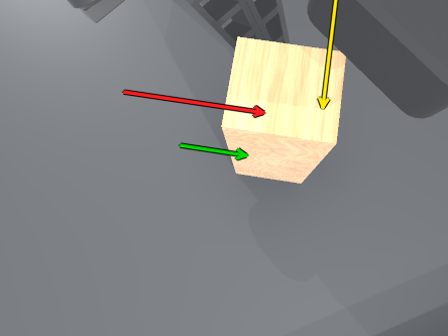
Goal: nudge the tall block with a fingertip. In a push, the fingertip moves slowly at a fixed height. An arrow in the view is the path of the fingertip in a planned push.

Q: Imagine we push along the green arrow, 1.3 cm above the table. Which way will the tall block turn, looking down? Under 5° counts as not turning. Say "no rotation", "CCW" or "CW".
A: CCW
